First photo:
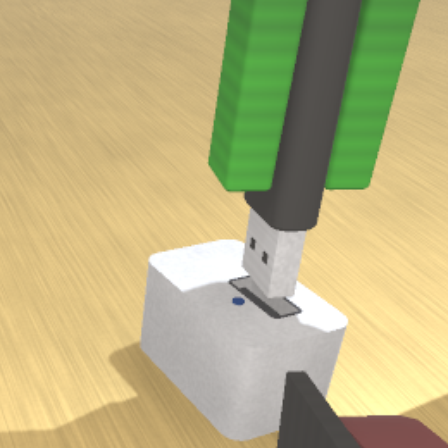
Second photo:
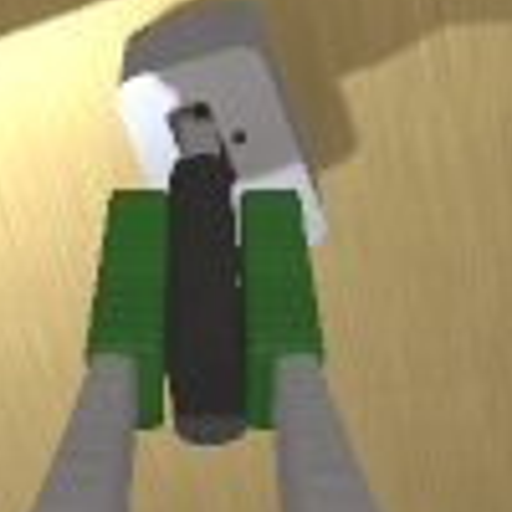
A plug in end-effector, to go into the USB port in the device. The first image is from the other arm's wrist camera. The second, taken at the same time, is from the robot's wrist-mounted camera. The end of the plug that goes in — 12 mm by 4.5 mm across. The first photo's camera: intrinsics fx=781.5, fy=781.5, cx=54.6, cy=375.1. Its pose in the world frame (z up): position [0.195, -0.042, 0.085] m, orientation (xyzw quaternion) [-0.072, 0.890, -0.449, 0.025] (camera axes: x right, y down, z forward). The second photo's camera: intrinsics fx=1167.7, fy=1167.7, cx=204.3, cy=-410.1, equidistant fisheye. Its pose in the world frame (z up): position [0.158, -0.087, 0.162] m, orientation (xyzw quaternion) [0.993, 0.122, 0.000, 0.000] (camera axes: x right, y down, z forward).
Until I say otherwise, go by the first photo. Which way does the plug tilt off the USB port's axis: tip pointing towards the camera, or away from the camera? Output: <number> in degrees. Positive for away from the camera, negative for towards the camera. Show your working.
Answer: Tip at (266, 281)
30 mm back along its center line: (298, 94)
If it were straight, that would be at (304, 97)
The difference has a component of 2.5 px away from the camera
At about 2.05 px/mm, that's 2.5 / 2.05 = 1.2 mm
Its rear end leans asin(1.2 / 30) = 2° that way, so its tip points towards the camera
Final answer: -2
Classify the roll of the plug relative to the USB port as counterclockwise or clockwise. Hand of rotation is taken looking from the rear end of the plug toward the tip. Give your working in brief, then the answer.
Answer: Across its tip, its midline runs from (253, 282) to (279, 280)
Matched to the USB port, that would run from (255, 284) to (277, 278)
So it's rolled about 16° clockwise
Final answer: clockwise
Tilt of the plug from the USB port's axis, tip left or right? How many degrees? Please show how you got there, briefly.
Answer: Tip at (266, 281)
30 mm back along its center line: (298, 94)
If it were straight, that would be at (304, 97)
The difference has a component of 6.7 px left
At about 7.21 px/mm, that's 6.7 / 7.21 = 0.9 mm
Its rear end leans asin(0.9 / 30) = 2° that way, so its tip points right
Final answer: right, 2°
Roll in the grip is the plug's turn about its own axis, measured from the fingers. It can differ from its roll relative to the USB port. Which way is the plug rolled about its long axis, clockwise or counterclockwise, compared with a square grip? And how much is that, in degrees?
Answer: counterclockwise, 4°
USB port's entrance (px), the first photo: (264, 296)
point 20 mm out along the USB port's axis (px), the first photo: (287, 182)
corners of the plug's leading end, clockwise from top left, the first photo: (240, 266), (265, 264), (294, 297), (267, 299)
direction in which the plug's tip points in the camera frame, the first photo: [0.00, 0.83, 0.56]
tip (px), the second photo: (202, 157)
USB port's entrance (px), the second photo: (201, 148)
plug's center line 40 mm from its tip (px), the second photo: (206, 347)
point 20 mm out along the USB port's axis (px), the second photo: (201, 222)
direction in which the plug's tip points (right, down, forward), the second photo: [-0.01, -0.05, 1.00]
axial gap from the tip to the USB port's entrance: 2.8 mm
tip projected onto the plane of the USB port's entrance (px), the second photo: (202, 148)
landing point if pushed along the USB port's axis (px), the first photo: (263, 296)
